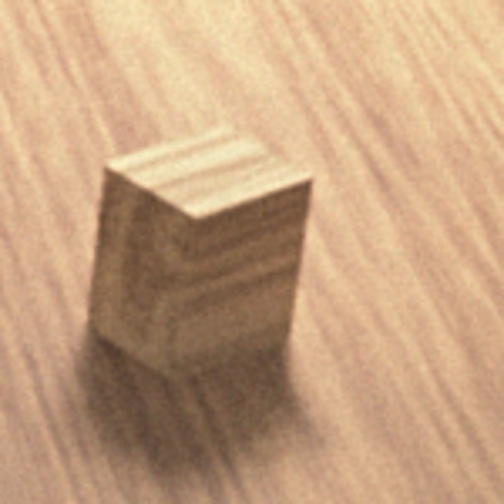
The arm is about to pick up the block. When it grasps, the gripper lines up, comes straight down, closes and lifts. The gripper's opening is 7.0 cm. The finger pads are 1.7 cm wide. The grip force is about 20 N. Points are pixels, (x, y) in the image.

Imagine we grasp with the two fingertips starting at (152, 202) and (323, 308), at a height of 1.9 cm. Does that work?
Yes.
